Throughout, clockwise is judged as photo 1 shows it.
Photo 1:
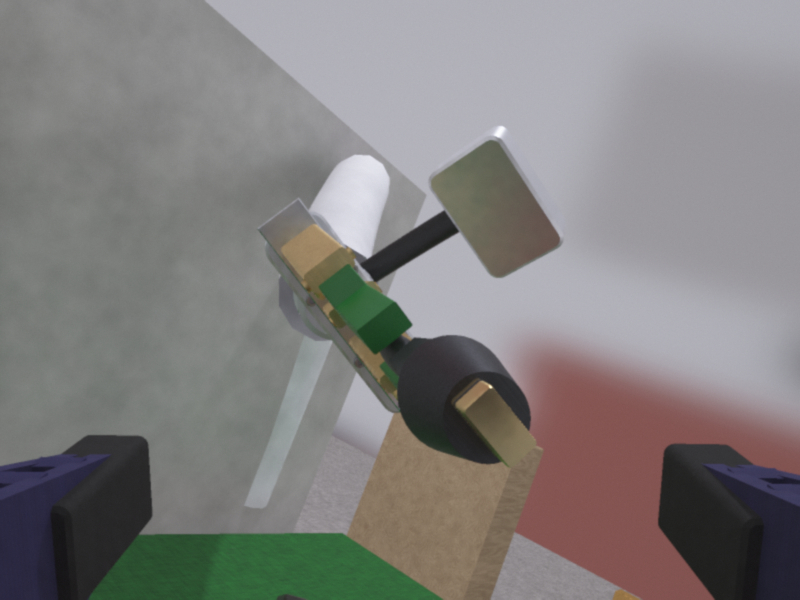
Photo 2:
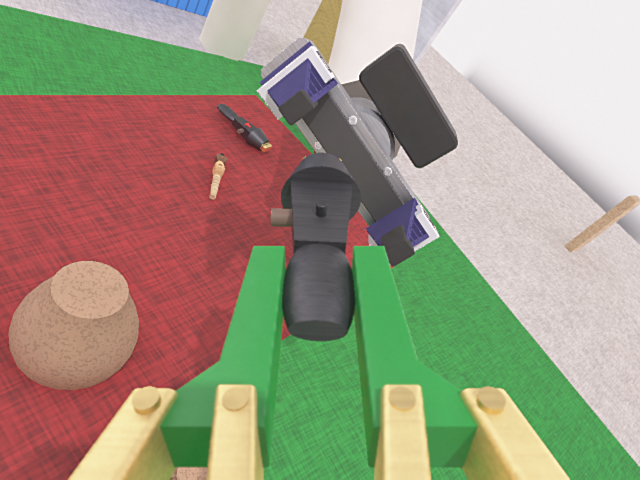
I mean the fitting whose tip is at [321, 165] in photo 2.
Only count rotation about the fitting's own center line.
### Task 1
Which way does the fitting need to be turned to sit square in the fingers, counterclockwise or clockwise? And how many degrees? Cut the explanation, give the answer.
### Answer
3 deg clockwise

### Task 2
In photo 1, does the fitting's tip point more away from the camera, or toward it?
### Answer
Toward

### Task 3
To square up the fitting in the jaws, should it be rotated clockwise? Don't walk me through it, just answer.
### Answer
Yes
